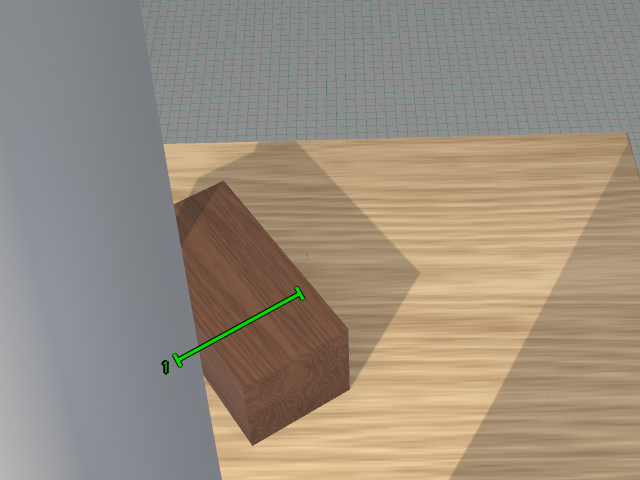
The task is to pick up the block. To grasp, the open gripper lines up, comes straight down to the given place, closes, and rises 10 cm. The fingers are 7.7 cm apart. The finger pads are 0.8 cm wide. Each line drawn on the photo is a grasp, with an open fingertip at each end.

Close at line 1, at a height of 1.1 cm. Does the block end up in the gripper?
Yes.

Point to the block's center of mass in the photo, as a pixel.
(237, 307)
